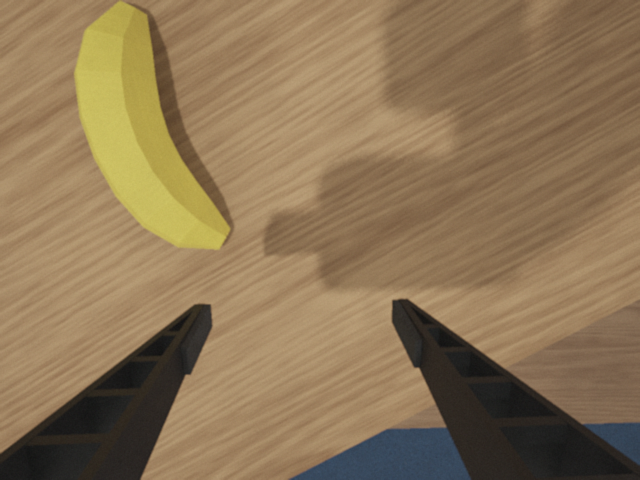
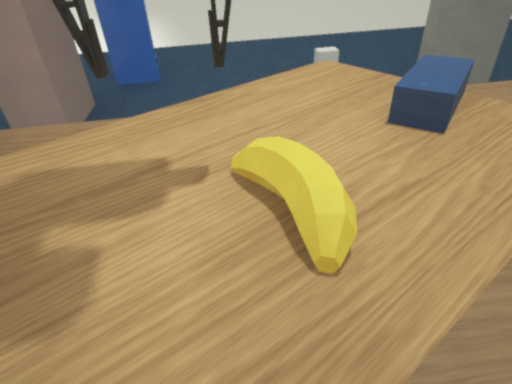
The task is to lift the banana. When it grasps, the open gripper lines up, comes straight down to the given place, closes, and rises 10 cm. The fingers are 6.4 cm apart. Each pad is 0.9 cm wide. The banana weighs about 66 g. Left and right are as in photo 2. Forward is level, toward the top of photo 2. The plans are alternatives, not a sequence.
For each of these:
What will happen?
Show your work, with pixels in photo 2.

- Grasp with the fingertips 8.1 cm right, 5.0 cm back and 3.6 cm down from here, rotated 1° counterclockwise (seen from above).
Open fingertips: [243, 164] and [356, 149]
Their height above the table: 3.4 cm
Way in: clear.
Between the pads: nothing. They close 0.3 cm short of it.
Answer: The fingers miss it, and close on air.

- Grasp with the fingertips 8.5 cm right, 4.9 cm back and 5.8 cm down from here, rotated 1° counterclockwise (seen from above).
Open fingertips: [253, 196] and [358, 181]
Their height above the table: 1.2 cm
Way in: clear.
The fingers overlap it by 1.8 cm from their tips.
Width at the pads: 3.7 cm
Once gripped, the pads press on it about 15° from head-on.
Weight: about 66 g
Center of mass: [295, 183], 0.3 cm horizontally from the middle of where it's gripped
The pads can hold that.
Answer: It's held firmly, and lifts cleanly.

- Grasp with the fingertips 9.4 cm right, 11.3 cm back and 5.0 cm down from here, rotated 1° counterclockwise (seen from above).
Open fingertips: [273, 272] and [419, 247]
Their height above the table: 2.0 cm
Way in: clear.
Between the pads: nothing. They close 1.6 cm to the side of it.
Answer: The fingers miss it, and close on air.
